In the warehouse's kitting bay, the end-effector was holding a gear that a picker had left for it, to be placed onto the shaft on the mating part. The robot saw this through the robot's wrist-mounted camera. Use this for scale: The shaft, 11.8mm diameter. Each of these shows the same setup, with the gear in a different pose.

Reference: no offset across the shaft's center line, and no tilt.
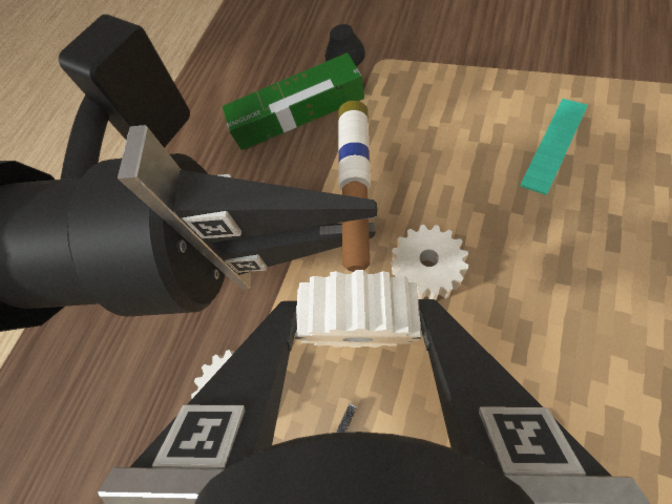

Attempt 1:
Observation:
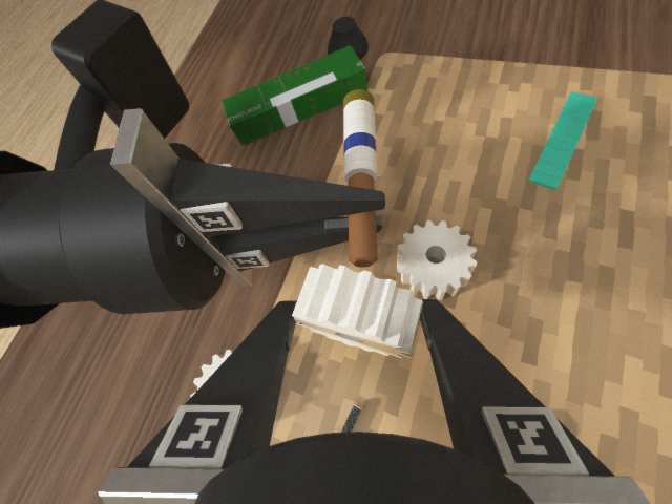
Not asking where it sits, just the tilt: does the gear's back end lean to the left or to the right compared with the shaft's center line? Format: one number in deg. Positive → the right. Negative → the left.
-18
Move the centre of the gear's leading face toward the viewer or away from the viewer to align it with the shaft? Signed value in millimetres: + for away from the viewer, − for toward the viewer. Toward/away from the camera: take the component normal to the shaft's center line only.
-7
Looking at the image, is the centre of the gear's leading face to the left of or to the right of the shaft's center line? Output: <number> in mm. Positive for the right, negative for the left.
0
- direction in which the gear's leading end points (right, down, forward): [0.31, -0.88, 0.35]
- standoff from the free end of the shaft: 9 mm

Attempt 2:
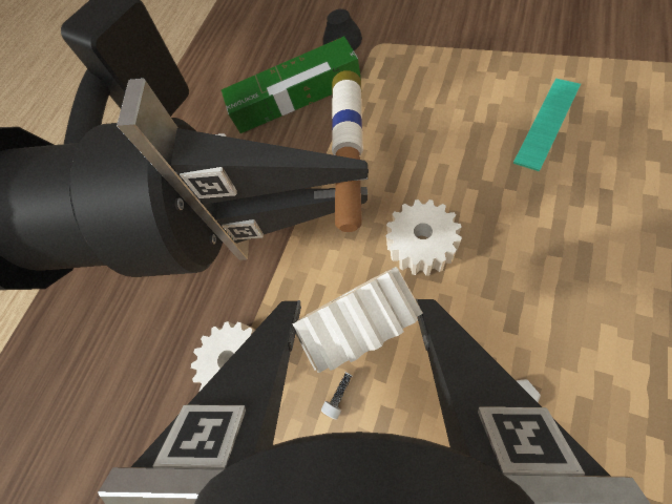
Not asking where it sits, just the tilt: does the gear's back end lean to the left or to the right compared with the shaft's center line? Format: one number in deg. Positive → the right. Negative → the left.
28
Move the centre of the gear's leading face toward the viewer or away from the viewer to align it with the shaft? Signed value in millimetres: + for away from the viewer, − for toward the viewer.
-2
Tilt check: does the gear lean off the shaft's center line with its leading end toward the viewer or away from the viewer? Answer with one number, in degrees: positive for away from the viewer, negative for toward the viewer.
-17
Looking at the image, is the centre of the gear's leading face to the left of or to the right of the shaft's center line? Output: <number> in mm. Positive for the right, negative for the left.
-2
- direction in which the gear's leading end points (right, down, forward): [-0.48, -0.87, 0.10]
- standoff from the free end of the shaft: 30 mm

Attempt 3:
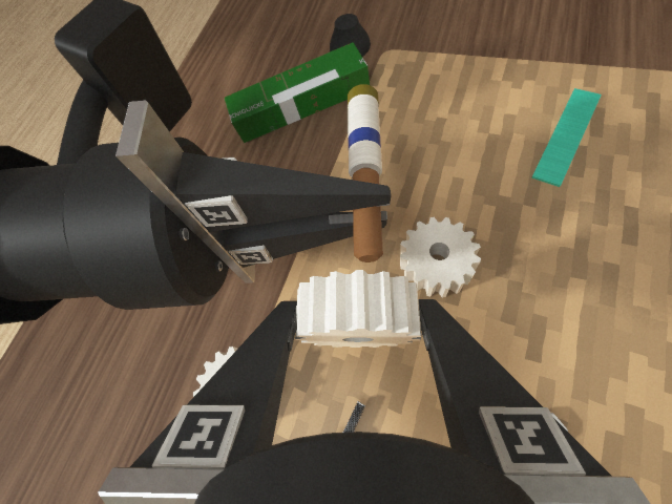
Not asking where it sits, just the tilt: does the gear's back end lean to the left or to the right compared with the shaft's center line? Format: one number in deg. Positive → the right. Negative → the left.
0
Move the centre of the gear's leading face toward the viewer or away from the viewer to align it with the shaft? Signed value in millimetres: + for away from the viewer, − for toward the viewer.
-8
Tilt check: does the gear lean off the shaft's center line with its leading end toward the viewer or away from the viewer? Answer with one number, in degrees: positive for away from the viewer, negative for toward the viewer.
0
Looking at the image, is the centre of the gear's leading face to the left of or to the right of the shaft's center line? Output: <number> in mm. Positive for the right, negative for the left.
-5
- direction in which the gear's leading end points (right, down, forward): [0.00, -0.92, 0.39]
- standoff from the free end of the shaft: 10 mm

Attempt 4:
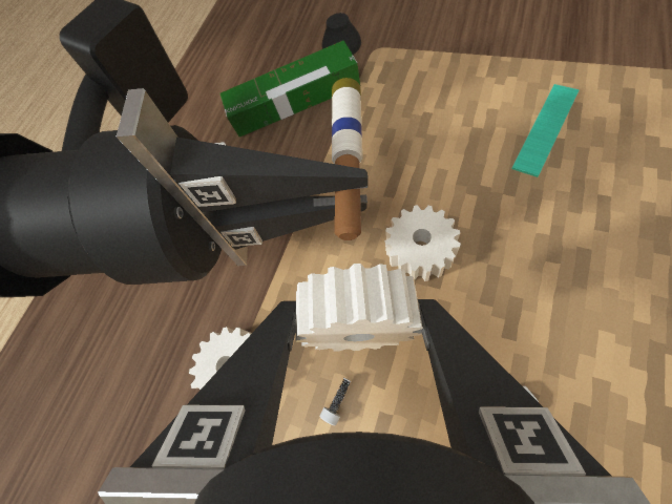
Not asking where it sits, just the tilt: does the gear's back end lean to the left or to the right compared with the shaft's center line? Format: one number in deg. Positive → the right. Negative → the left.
4
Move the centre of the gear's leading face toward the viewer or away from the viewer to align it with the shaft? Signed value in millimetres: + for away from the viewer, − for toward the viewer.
-2
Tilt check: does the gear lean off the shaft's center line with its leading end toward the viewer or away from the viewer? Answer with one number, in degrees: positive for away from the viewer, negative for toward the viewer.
5
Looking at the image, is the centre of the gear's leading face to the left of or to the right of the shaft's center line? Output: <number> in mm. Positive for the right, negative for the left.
3
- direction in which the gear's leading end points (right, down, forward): [-0.05, -0.88, 0.47]
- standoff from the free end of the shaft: 23 mm
